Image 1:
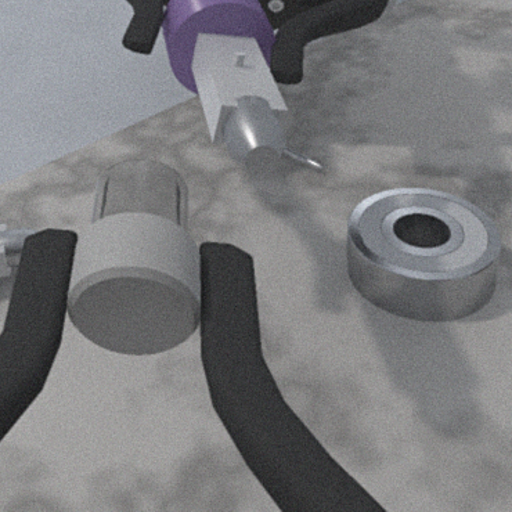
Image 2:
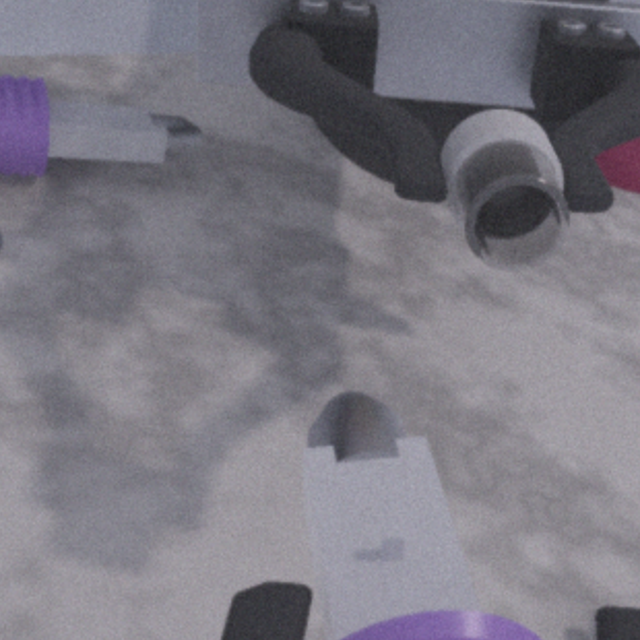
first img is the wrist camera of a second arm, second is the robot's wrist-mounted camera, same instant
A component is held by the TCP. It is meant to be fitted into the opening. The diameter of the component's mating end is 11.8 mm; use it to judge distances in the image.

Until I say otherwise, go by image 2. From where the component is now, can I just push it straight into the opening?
Not yet. Tilt the component's rear end 6° left and 6° closer to the camera, pivoting on its tip. Move the component 26.0 mm right and 7.2 mm closer to the camera. Then slide it straight in.
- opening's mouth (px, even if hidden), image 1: (141, 193)
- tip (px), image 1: (261, 159)
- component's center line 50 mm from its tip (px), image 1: (218, 41)
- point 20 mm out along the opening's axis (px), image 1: (147, 117)
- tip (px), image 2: (349, 412)
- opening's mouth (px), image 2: (517, 225)
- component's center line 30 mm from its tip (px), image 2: (392, 593)
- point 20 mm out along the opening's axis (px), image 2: (541, 292)
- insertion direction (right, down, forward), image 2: [-0.06, -0.53, 0.85]
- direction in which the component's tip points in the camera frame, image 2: [-0.18, -0.59, 0.79]
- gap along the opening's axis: 27.8 mm
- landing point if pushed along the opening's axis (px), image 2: (345, 305)
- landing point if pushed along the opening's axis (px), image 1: (275, 267)
